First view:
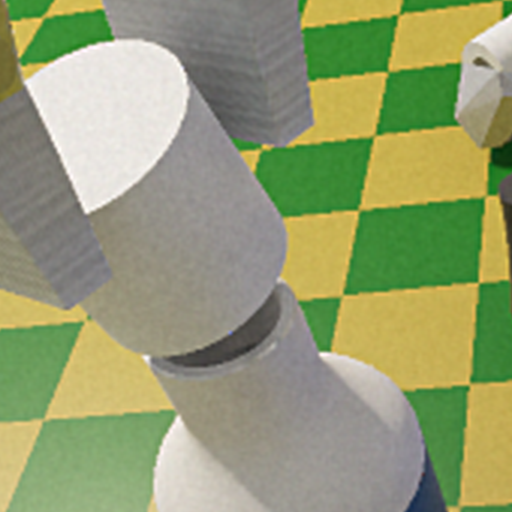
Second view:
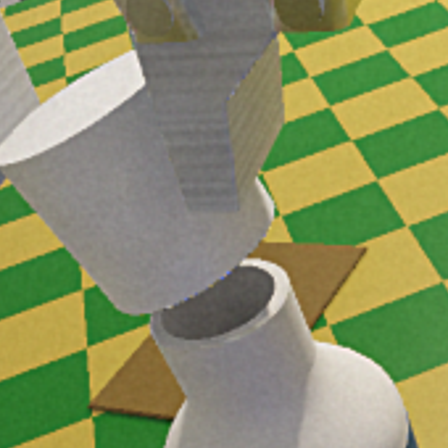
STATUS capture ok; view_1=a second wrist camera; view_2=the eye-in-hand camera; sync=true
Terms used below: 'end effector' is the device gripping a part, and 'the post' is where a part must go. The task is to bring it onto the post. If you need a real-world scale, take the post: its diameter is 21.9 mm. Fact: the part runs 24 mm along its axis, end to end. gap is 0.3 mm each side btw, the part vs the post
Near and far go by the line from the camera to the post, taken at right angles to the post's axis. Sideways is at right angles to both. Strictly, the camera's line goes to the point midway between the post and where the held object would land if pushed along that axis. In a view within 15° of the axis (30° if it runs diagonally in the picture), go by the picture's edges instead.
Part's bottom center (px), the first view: (193, 270)
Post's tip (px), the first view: (217, 320)
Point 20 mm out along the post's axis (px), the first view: (155, 195)
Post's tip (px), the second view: (218, 300)
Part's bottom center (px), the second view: (194, 253)
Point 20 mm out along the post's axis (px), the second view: (160, 182)
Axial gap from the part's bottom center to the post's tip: 8.6 mm
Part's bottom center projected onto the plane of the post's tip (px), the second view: (217, 301)
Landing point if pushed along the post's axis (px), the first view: (218, 320)

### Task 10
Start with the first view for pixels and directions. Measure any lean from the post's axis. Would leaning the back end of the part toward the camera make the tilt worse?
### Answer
Yes

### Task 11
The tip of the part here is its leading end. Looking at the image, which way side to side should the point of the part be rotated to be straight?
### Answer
Left

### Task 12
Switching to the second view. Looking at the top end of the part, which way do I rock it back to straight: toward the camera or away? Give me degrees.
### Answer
Toward the camera, 7.0°

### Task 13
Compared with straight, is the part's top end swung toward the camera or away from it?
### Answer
The top end is swung away from the camera.
